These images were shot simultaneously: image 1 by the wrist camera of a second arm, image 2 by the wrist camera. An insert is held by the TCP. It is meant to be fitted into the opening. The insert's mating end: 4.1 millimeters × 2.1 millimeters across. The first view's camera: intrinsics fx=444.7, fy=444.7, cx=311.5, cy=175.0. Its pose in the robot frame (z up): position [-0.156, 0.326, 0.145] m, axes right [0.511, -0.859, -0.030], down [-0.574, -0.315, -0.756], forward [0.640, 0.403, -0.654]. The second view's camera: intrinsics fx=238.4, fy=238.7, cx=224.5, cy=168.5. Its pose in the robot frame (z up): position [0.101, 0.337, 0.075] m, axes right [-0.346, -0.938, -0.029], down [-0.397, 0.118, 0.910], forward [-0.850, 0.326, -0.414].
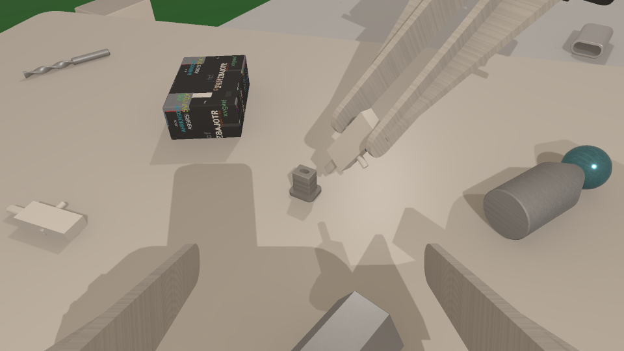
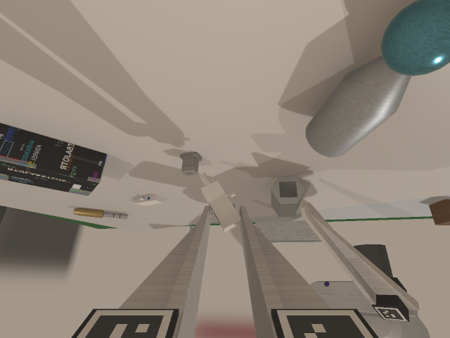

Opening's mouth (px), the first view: (304,170)
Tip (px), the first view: (327,170)
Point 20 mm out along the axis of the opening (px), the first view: (302,135)
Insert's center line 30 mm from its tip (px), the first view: (361,134)
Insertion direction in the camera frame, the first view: [0.03, 0.76, 0.65]
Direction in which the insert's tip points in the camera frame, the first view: [-0.42, 0.45, 0.78]
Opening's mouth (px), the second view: (189,173)
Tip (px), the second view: (202,174)
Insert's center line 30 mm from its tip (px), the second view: (225,212)
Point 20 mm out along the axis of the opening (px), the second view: (186,202)
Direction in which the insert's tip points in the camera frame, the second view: [-0.49, -0.71, 0.50]
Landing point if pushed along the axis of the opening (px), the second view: (202,170)
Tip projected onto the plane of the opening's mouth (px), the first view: (327,175)

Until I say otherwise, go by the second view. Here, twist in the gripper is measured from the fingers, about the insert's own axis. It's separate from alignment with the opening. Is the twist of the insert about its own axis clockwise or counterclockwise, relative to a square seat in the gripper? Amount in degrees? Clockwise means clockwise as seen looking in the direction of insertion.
Hard to tell from this view: probably between 16° clockwise and 20° counterclockwise. I'd look again from closer, or from another side.

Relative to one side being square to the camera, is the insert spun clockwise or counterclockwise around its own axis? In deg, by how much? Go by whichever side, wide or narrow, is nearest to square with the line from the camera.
Hard to tell from this view: probably between 39° clockwise and 34° counterclockwise. I'd look again from closer, or from another side.

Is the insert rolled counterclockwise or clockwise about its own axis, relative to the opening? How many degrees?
Unclear from this view: somewhere between 34° clockwise and 2° counterclockwise. I'd look again from closer, or from another side.

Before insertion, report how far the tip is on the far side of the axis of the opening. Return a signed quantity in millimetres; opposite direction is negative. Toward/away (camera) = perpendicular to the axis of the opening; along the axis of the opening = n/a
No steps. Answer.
-7.3

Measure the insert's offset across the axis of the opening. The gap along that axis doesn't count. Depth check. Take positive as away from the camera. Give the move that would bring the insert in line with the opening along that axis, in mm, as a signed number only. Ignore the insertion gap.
+7.3

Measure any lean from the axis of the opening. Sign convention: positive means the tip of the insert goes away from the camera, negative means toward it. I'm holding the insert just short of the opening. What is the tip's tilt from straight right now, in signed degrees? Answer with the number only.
15

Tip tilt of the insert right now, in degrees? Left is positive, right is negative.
+29°

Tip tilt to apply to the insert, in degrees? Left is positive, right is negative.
-29°
